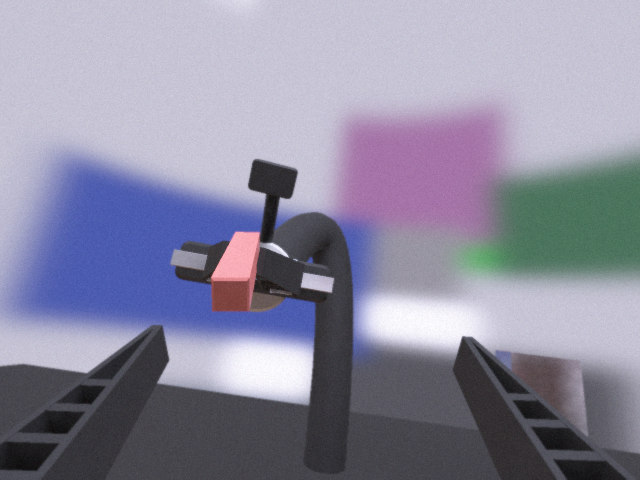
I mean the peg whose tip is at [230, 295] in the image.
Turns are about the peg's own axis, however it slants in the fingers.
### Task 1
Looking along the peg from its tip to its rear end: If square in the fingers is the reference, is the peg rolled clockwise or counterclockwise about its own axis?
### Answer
counterclockwise
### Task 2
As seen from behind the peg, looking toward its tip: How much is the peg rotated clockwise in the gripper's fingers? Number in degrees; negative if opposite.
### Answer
9
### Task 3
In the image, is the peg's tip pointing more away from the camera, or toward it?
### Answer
toward
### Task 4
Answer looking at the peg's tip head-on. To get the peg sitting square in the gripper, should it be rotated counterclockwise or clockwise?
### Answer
clockwise
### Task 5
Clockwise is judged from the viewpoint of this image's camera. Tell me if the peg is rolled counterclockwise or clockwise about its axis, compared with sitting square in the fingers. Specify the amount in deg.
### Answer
counterclockwise, 9°
